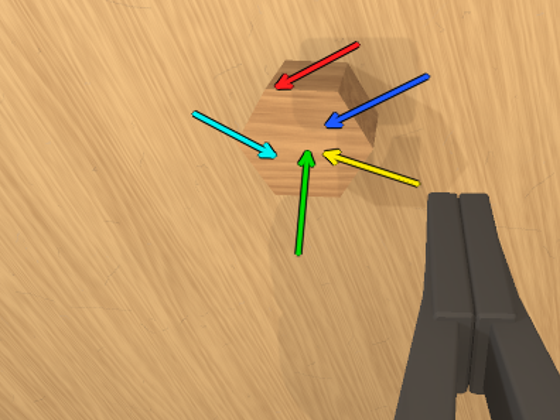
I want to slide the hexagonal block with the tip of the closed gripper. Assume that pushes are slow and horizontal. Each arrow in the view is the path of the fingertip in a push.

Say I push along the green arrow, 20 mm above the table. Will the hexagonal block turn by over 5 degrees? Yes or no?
No

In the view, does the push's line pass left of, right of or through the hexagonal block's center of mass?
Through it

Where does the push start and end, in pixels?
From (298, 253) to (307, 153)
